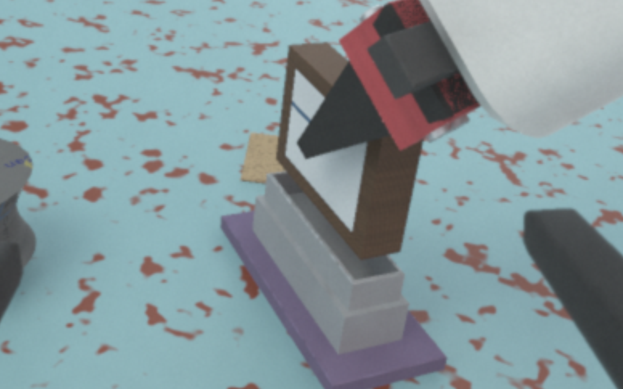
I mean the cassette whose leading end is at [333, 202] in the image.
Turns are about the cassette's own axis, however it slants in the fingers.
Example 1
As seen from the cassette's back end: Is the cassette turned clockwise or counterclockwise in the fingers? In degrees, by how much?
Clockwise, 25 degrees

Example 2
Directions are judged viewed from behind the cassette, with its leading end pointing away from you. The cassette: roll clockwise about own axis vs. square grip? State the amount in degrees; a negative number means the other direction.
25

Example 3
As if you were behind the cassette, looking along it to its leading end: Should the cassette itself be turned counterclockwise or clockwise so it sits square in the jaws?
Counterclockwise

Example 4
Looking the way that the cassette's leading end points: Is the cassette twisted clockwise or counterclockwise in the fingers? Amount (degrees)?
Clockwise, 25 degrees
